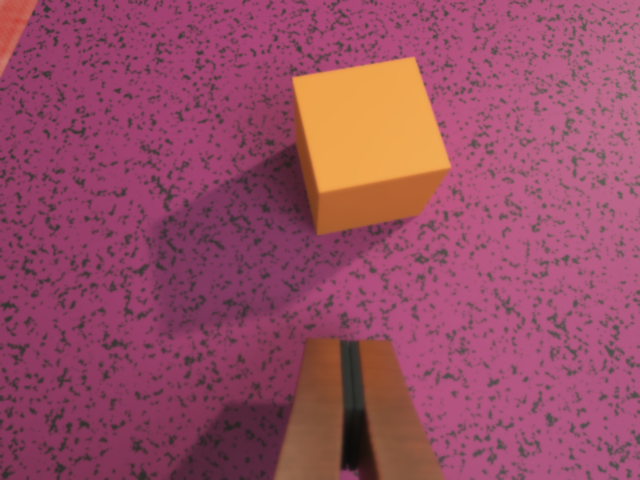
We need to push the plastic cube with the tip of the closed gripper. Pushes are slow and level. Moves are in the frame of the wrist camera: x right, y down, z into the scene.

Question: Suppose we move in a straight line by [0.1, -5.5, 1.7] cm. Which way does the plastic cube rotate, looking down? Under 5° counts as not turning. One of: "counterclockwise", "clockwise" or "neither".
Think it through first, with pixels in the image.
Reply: The push goes from [346, 370] to [347, 159].
In the image, it goes mostly up.
The center of mass is at [362, 152]. Projected to the push's height, it's at [359, 164].
The push's line passes left of the center of mass.
Pushing up, left of the center of mass, turns it clockwise.
Answer: clockwise

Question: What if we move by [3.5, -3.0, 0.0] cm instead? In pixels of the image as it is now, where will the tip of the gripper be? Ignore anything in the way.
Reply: [489, 246]

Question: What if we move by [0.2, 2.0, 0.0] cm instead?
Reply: [355, 451]
